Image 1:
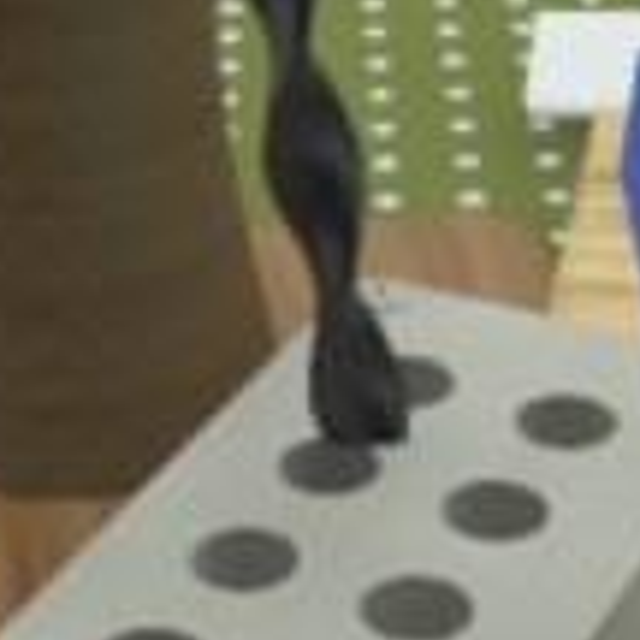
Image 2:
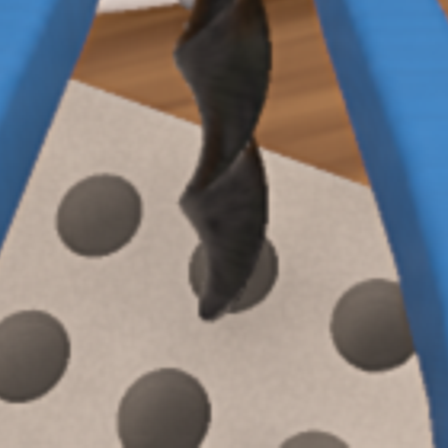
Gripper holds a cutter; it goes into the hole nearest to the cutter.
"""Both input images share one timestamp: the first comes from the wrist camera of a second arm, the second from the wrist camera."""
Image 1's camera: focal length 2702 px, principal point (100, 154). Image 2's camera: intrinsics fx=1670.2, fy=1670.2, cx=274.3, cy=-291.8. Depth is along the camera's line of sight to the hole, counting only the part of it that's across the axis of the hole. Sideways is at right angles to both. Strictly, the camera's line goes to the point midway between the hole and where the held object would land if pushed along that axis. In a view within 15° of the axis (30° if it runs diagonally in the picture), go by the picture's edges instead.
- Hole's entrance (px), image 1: (328, 466)
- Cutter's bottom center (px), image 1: (364, 438)
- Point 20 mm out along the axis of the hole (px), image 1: (325, 303)
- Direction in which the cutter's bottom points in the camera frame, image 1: [0.20, 0.94, 0.28]
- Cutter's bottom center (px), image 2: (224, 286)
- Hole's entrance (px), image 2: (233, 268)
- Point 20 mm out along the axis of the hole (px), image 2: (206, 196)
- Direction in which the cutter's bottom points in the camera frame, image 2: [-0.01, 0.77, 0.63]
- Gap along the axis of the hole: 4 mm
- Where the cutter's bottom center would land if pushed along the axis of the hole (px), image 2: (229, 299)
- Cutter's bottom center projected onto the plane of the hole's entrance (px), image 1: (365, 468)
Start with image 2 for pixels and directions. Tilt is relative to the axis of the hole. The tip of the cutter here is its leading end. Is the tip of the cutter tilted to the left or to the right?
The tip is tilted to the left.
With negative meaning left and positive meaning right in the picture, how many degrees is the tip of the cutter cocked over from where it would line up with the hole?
-11°
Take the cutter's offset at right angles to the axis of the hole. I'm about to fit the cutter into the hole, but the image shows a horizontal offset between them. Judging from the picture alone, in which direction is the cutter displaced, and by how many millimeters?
Left, 2 mm.
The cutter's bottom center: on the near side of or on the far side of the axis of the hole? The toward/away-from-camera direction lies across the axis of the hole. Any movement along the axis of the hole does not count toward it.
Near side
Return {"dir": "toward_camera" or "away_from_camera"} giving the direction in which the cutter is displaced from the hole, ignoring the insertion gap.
{"dir": "toward_camera"}
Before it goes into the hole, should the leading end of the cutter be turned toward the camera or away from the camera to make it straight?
away
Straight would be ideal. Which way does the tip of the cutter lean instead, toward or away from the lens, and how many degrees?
Toward the lens, 6°
